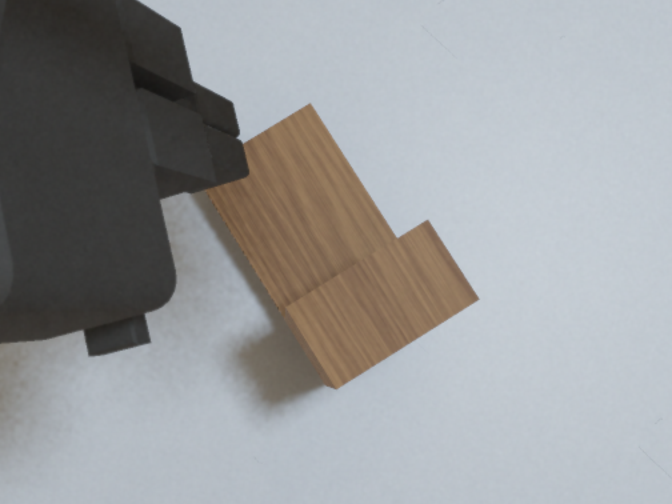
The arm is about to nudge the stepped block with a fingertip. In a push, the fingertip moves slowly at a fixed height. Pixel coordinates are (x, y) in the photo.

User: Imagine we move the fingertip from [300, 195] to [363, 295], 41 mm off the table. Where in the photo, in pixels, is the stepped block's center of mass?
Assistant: [346, 279]

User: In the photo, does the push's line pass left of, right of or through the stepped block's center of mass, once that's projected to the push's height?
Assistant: Through it

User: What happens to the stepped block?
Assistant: It slides along with almost no turn.
